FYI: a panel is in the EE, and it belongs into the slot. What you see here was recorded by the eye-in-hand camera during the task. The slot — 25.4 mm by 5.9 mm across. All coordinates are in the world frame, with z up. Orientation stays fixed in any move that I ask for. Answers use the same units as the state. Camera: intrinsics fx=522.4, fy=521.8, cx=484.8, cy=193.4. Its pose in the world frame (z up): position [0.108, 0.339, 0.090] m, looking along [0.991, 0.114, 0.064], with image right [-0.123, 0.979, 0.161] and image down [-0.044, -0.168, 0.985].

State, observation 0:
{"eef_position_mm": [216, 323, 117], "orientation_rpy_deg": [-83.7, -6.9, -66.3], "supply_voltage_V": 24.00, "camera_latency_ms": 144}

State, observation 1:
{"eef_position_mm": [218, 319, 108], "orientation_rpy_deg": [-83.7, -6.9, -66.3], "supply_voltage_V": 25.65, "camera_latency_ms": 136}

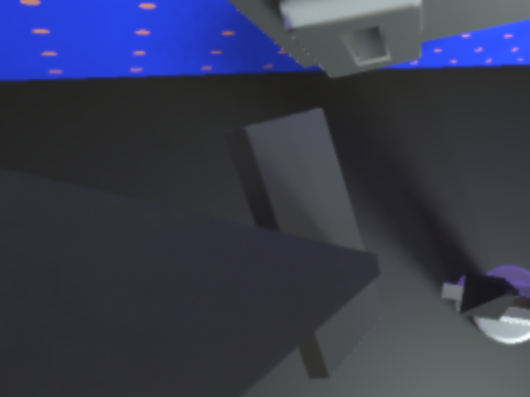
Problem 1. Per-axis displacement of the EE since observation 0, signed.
[2, -4, -9]
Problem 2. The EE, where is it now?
[218, 319, 108]
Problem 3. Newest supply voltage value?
25.65 V
